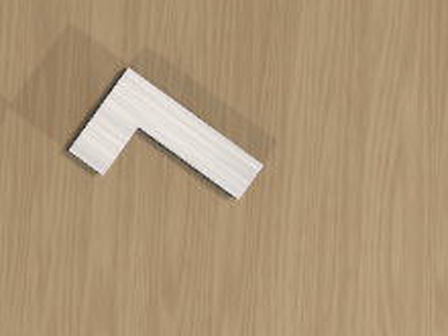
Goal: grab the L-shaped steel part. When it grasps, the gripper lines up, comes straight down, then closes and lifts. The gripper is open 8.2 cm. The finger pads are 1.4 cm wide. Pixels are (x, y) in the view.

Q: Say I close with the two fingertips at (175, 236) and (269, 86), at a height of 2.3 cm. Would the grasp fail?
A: Yes.
